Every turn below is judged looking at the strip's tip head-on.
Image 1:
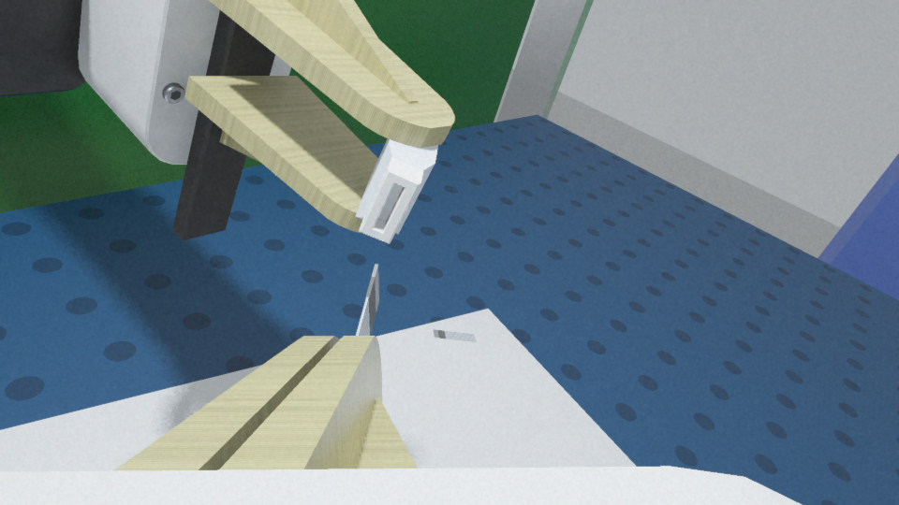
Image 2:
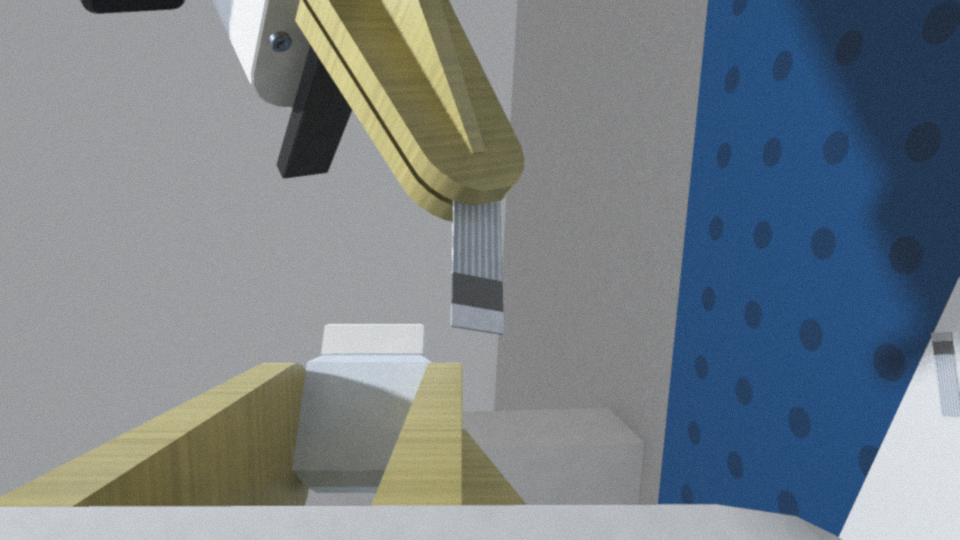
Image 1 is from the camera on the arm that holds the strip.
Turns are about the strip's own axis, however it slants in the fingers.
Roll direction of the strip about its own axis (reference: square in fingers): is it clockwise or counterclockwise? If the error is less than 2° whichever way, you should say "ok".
counterclockwise
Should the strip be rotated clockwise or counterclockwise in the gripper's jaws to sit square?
clockwise
